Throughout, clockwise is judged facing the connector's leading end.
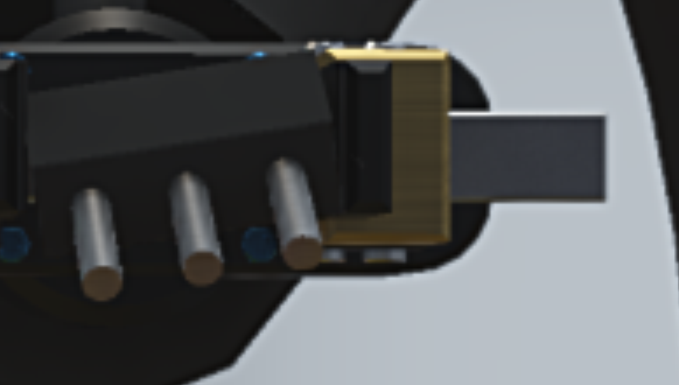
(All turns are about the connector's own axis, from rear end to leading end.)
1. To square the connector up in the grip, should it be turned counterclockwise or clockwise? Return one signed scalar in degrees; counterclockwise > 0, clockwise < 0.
-10
